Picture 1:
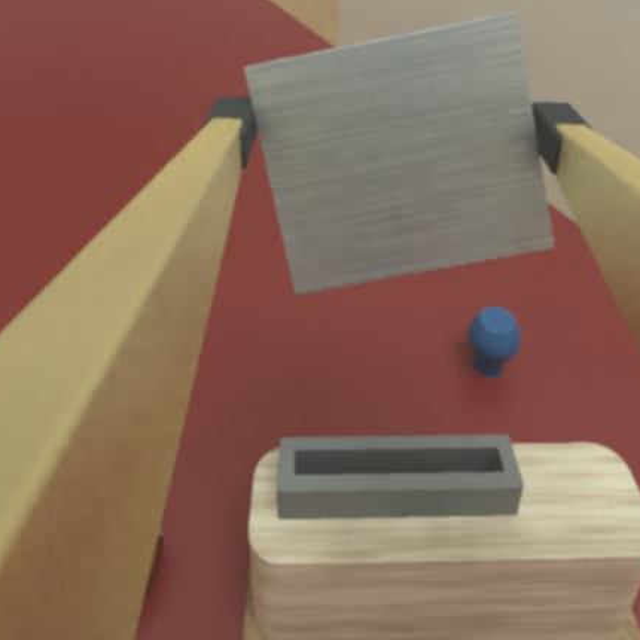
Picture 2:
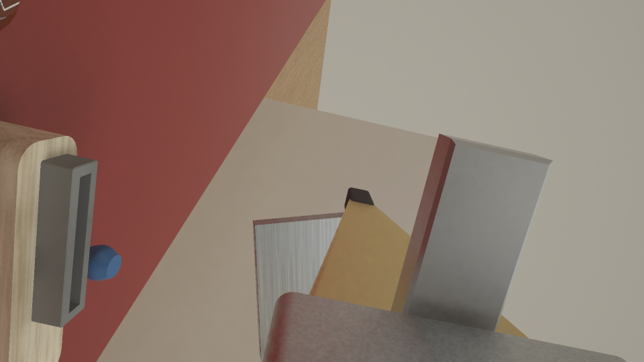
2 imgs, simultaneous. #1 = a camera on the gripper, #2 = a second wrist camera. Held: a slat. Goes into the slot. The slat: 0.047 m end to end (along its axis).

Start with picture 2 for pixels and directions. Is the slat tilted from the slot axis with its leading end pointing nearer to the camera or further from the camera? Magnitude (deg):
Nearer, 10°

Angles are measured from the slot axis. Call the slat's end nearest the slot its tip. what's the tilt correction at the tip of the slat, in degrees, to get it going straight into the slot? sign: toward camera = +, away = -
-10°
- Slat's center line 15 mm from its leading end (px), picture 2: (298, 287)
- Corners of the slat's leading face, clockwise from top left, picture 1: (298, 284), (546, 238), (554, 248), (295, 295)
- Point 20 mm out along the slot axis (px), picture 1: (403, 406)
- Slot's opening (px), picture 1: (398, 460)
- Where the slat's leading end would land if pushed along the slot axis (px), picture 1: (401, 484)

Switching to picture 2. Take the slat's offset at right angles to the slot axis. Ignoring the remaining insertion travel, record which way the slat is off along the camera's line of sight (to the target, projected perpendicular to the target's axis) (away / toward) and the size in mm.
Toward, 5.5 mm

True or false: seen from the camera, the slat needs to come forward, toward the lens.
False
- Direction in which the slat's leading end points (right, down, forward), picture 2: [-0.97, 0.07, -0.24]
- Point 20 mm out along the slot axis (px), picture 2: (132, 256)

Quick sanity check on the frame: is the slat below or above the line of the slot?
Below

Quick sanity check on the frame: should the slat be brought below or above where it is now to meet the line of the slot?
Above

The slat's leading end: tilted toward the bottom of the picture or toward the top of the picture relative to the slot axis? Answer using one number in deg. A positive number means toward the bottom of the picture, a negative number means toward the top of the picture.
19

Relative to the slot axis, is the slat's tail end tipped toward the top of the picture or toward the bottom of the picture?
Up
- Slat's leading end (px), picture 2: (256, 292)
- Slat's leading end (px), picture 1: (422, 267)
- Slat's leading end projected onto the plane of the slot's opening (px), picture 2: (69, 251)
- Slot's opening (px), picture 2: (79, 244)

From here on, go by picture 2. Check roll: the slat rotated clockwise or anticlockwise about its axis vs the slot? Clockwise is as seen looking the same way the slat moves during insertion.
Clockwise

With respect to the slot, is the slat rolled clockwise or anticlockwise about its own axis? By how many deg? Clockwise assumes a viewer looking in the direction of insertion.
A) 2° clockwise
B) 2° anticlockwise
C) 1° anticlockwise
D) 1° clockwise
A
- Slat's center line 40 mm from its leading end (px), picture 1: (385, 75)
